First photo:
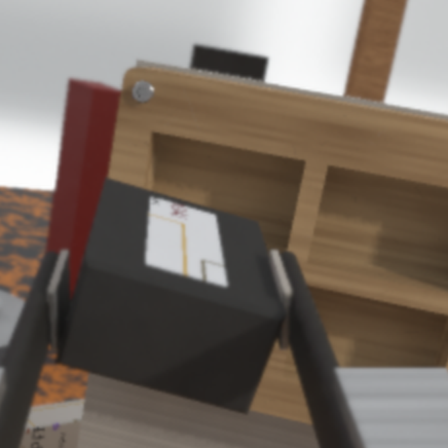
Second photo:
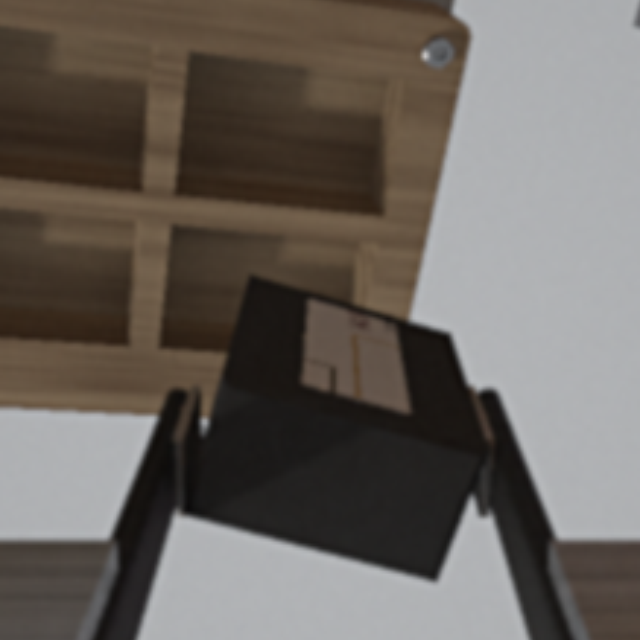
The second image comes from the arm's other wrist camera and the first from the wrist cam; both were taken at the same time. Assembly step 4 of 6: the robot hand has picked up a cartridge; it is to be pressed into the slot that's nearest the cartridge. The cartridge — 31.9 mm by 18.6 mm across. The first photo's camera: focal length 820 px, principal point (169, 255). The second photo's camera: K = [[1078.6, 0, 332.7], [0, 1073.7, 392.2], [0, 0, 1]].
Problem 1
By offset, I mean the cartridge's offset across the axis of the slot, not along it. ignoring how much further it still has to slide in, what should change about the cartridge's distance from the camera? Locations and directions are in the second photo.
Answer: make it farther

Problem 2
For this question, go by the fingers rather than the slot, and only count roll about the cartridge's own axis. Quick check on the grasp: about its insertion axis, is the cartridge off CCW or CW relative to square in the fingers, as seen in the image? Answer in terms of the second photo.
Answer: CW

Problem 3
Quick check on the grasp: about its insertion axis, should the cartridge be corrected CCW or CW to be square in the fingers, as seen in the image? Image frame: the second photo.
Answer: CCW

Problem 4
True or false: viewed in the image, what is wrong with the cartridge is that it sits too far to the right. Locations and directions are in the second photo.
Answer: True

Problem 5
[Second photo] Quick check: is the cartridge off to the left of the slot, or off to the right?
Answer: It's off to the right.

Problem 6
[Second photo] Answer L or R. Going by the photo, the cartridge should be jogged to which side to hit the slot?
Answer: L

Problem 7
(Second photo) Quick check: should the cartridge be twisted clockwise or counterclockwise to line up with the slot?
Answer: counterclockwise

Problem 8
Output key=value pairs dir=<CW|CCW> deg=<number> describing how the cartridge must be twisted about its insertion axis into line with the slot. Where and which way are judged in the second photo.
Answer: dir=CCW deg=8

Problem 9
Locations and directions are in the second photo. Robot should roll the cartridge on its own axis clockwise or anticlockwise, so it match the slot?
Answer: anticlockwise

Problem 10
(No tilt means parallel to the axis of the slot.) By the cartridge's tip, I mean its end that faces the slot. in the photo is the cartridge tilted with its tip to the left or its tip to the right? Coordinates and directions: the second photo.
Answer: right

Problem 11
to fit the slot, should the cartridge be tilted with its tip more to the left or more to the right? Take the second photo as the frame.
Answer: left

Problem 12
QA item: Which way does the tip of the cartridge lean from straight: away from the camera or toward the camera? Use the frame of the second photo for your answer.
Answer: The tip leans 11° away from the camera.

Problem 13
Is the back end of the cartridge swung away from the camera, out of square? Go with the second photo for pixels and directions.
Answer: No

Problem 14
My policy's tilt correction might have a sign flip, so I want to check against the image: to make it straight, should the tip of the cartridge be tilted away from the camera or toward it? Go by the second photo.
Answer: The tip should be tilted toward the camera.
